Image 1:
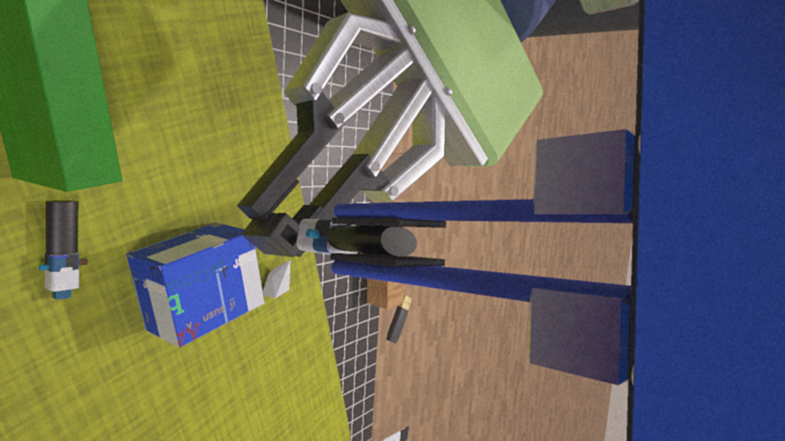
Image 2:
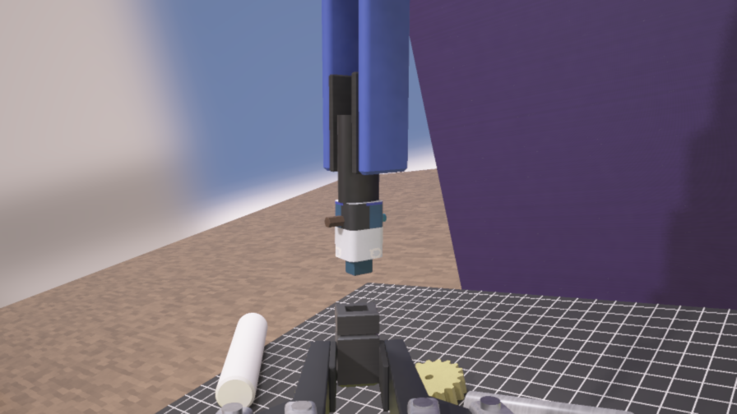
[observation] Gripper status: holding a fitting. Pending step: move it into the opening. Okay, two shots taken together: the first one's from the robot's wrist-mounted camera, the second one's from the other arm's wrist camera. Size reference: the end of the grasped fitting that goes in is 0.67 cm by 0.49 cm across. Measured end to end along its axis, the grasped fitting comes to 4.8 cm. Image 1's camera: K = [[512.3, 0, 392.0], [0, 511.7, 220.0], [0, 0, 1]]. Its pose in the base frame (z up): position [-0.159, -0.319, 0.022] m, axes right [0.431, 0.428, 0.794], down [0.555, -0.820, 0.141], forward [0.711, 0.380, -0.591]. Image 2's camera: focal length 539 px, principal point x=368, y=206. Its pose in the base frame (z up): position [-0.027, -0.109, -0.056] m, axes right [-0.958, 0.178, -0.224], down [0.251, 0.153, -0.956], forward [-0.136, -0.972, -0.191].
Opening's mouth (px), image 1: x=290, y=235
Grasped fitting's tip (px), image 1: x=305, y=235
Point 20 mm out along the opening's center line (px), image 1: x=321, y=237
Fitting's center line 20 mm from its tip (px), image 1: x=339, y=237
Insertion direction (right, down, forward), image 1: [-0.67, -0.01, 0.74]
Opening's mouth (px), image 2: x=356, y=308
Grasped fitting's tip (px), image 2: x=359, y=272
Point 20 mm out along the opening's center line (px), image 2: x=356, y=245
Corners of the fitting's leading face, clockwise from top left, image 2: x=345, y=272, x=363, y=269, x=372, y=272, x=354, y=276
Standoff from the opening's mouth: 11.4 mm
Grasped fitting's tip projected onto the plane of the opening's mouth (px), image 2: x=359, y=307
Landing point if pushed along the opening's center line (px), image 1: x=288, y=234

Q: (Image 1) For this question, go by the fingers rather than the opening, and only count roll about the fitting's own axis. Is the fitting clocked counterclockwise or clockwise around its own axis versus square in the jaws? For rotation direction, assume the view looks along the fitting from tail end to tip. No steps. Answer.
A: Clockwise

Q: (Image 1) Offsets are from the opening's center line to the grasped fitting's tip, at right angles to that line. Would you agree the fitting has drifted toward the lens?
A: Yes

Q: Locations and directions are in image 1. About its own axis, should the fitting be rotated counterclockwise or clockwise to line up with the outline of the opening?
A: Clockwise

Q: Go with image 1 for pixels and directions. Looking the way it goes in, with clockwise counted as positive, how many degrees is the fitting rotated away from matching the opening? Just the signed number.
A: -28

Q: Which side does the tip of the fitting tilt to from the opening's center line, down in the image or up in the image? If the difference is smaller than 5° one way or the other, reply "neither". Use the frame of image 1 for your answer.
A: neither

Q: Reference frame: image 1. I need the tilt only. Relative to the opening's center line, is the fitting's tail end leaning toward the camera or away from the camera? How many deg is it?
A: 0°
